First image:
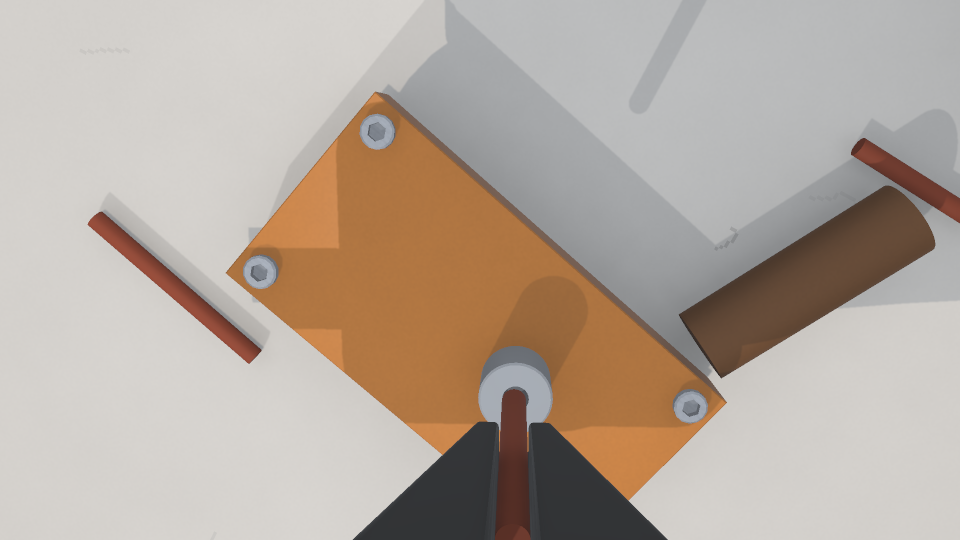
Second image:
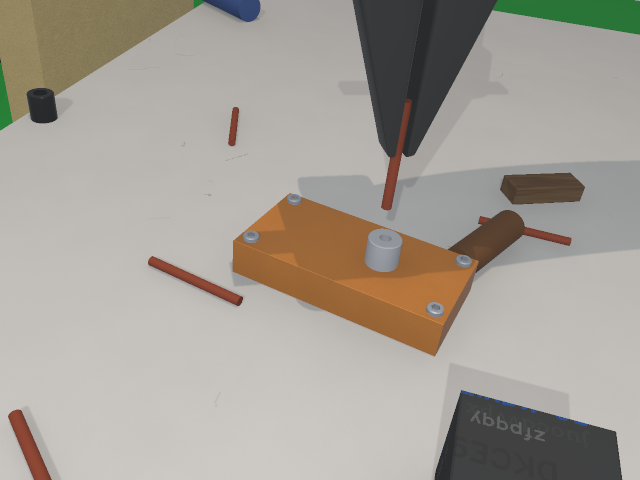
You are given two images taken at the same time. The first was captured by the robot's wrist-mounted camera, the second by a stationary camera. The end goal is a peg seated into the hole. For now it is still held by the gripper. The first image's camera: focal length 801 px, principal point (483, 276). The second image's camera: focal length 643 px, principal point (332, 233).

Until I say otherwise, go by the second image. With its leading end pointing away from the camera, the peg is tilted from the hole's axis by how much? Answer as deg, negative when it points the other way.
0.9
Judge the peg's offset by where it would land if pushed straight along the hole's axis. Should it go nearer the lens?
Yes
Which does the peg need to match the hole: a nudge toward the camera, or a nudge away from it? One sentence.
It needs a nudge toward the camera.
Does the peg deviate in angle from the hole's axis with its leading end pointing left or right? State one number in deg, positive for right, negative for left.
-0.4
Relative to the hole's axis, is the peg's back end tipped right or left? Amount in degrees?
Right, 0.4 degrees
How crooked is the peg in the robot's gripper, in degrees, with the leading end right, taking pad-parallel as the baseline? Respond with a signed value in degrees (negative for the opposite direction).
0.0
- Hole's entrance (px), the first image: (515, 399)
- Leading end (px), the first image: (513, 400)
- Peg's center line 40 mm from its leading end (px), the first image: (512, 512)
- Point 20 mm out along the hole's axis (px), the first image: (515, 439)
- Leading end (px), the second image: (386, 207)
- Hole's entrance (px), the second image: (385, 238)
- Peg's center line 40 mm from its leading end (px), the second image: (403, 117)
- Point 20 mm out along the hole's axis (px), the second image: (393, 196)
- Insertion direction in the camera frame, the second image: [-0.10, 0.82, 0.57]
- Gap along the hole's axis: 12.4 mm
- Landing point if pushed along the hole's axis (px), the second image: (381, 232)
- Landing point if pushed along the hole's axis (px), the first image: (514, 378)
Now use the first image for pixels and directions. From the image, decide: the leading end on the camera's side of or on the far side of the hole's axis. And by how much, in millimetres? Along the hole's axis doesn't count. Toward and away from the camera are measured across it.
Camera's side, 4.1 mm
